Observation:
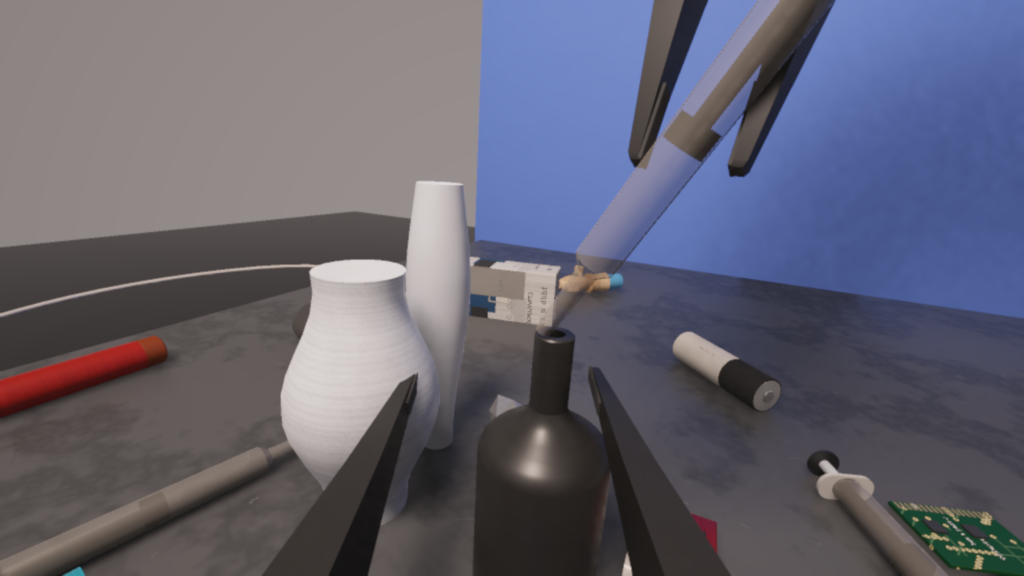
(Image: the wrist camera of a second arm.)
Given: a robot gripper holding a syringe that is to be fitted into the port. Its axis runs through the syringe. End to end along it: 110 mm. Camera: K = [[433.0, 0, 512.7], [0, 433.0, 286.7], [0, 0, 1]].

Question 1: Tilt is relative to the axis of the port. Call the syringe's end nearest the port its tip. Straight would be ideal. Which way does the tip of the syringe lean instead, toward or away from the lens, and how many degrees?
Away from the lens, 13.4°
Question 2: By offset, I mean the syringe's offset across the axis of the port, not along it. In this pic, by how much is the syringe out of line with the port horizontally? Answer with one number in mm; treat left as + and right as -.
+3 mm
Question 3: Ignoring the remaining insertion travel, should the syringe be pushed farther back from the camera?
Yes.
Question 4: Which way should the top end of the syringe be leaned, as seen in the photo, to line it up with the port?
Left
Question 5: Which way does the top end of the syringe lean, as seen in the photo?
Right
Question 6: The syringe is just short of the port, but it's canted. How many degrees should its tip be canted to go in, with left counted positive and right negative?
-27.6°
